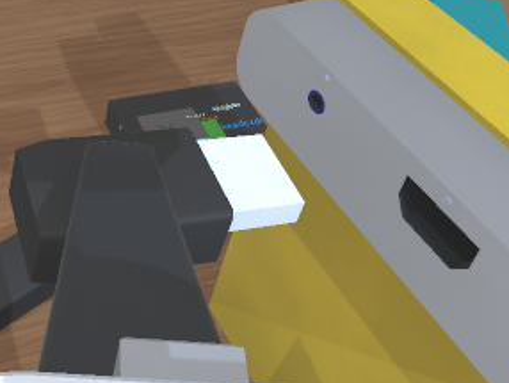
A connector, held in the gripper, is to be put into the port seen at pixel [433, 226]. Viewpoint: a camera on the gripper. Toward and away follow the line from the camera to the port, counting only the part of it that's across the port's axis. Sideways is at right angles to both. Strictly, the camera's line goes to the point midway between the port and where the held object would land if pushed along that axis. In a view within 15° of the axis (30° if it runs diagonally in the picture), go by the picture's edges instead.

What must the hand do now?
Swing the connector's tail end 9 deg toward the bottom of the picture, pivoting on its leading end. Shift the connector 18.0 mm toward the bottom of the picture and 8.7 mm nearer to the camera. Then slide it straight in.
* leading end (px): (276, 182)
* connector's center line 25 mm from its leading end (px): (167, 195)
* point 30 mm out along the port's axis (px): (320, 271)
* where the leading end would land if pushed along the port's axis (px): (369, 152)
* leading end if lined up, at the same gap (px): (337, 265)
